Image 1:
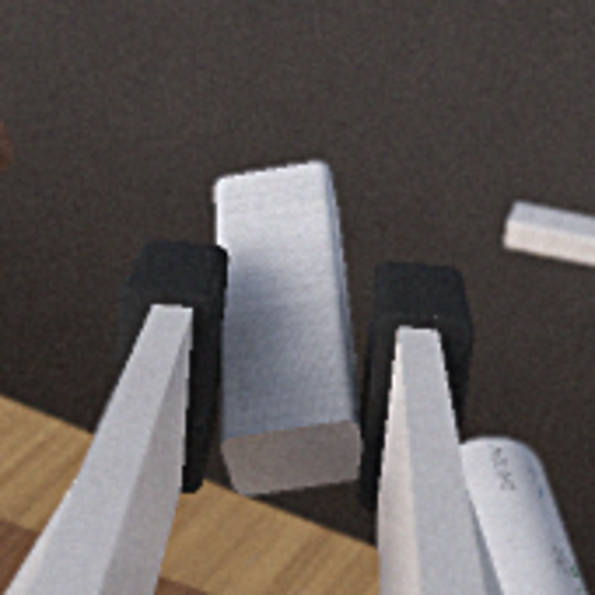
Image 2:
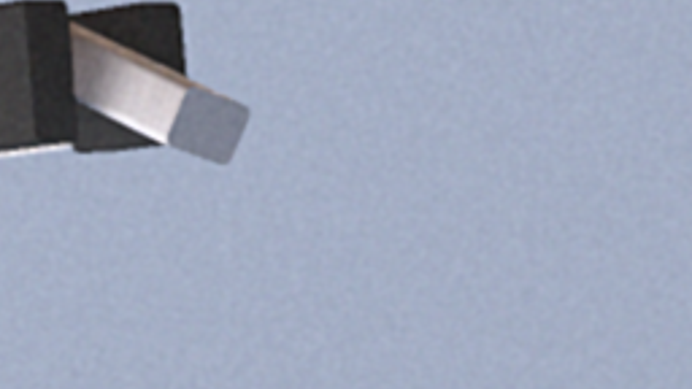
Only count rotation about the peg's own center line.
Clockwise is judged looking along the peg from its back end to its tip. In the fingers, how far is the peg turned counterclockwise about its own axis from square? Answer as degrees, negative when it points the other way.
13.1

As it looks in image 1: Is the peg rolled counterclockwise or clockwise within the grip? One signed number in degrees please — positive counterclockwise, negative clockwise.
13.1
